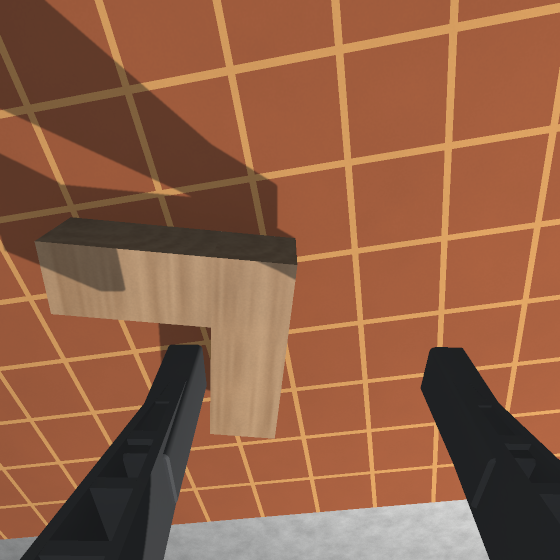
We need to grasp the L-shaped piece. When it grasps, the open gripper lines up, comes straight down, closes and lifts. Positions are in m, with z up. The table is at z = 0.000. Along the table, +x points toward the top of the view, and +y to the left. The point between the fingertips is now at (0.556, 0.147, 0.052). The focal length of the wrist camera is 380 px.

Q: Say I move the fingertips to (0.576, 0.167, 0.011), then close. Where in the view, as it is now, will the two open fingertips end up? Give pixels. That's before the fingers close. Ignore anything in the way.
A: (165, 249) and (341, 251)

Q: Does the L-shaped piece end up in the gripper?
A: No.
